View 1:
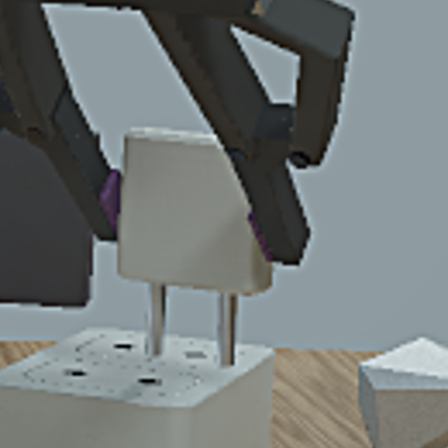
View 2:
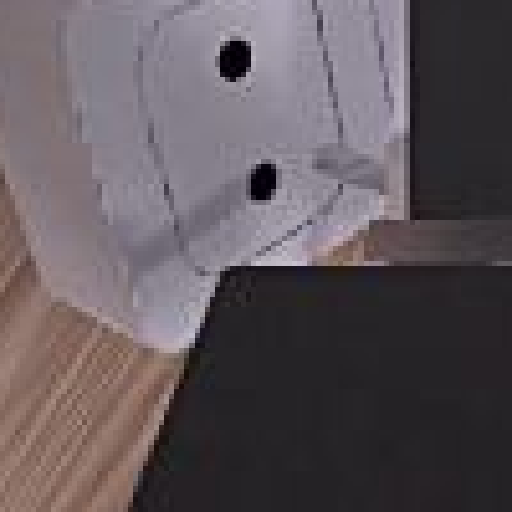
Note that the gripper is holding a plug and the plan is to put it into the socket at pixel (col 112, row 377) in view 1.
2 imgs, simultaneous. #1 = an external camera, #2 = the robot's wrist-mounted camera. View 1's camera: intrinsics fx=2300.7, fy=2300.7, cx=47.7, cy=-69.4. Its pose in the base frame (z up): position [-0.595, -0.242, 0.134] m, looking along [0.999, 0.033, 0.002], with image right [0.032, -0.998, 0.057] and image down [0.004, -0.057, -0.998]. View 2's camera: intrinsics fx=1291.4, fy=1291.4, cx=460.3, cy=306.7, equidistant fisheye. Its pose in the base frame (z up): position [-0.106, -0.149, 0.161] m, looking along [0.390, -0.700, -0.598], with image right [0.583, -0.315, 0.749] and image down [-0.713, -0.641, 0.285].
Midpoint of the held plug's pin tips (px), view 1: (189, 360)
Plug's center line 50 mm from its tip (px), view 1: (200, 154)
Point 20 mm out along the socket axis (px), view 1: (117, 294)
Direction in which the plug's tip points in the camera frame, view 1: [-0.06, 1.00, 0.00]
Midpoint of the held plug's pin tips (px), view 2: (326, 221)
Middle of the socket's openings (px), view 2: (249, 122)
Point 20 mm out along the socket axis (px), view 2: (350, 151)
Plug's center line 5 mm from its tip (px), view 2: (350, 229)
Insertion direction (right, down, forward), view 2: [-0.75, -0.28, 0.60]
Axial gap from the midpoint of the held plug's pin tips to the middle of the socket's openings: 5.2 mm
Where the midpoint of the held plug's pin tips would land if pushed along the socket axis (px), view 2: (302, 212)
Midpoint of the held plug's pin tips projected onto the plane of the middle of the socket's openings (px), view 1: (187, 381)

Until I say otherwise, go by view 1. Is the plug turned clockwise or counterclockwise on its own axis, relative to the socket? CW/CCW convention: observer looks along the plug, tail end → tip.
Clockwise

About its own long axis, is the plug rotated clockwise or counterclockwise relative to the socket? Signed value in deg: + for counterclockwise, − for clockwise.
-10.1

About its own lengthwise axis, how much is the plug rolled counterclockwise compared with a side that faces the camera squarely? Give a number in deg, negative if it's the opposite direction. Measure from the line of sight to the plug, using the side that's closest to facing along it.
-24.8

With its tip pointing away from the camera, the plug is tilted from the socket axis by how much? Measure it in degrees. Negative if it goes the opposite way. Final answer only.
0.0

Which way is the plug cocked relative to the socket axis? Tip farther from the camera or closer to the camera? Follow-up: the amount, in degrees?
0.0°

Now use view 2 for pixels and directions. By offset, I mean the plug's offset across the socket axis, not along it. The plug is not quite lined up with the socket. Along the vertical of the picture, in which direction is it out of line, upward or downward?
Downward

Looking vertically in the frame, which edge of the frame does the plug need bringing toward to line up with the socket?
The top edge
